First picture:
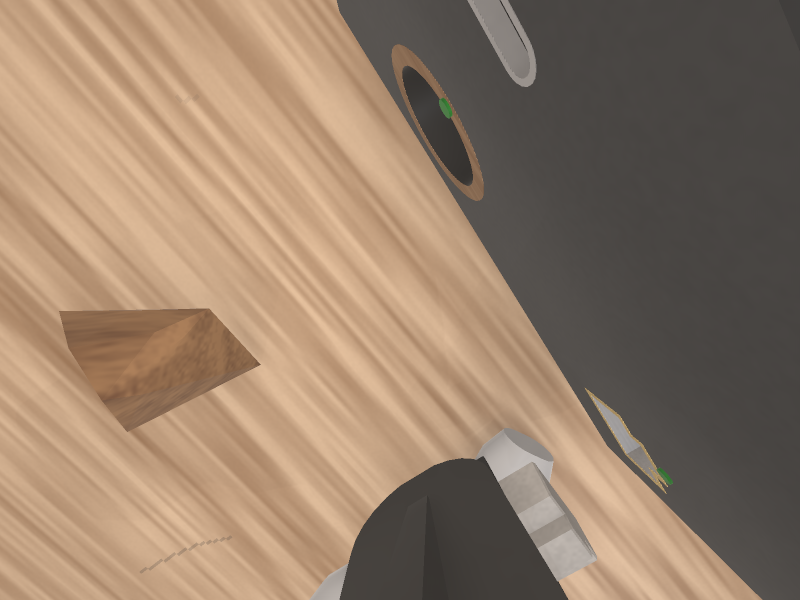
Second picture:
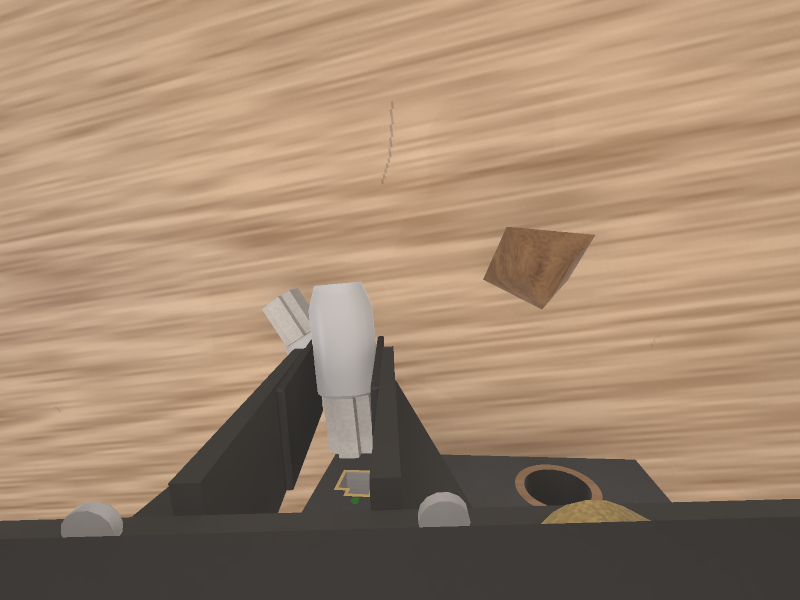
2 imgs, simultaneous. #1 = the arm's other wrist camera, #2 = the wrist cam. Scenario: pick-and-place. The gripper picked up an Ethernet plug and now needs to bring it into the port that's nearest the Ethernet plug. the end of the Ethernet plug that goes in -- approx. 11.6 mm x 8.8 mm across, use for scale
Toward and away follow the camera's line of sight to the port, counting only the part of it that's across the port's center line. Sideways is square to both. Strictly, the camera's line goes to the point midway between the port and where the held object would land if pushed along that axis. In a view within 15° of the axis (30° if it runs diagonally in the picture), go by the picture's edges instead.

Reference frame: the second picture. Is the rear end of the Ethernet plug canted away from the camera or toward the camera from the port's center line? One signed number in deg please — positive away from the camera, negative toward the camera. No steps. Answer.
+4

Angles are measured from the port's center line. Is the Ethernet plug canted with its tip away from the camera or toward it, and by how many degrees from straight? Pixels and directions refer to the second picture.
Tip toward the camera, 4°

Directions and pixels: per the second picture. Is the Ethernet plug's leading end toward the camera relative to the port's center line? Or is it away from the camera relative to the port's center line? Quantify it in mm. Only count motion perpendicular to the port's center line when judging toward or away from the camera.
toward, 5.4 mm

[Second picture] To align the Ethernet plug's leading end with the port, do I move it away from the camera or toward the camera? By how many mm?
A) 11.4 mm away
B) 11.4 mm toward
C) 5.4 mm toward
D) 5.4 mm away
D

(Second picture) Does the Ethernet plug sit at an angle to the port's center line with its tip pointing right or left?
right

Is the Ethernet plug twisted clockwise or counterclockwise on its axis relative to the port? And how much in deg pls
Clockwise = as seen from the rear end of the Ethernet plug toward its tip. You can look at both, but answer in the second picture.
0 degrees

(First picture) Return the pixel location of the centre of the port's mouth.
(623,437)

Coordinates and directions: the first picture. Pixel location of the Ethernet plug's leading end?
(564,507)

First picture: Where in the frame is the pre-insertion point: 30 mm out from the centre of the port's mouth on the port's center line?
(450,538)

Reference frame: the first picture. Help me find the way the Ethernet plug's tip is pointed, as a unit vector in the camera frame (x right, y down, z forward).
[0.81, -0.57, -0.14]

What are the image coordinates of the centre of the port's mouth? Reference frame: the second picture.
(363,480)

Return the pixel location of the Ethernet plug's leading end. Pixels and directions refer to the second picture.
(355,447)

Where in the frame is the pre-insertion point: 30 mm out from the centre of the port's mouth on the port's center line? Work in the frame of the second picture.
(355,375)

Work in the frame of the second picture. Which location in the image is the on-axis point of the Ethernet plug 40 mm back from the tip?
(338,292)

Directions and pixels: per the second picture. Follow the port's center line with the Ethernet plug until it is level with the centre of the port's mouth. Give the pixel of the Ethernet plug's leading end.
(359,493)

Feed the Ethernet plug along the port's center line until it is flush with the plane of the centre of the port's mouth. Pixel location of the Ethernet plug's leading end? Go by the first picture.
(648,459)

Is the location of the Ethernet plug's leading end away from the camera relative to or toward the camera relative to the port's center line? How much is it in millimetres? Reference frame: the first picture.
toward, 4.2 mm

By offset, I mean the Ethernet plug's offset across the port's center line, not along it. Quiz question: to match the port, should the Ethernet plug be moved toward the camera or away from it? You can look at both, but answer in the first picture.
Away from it
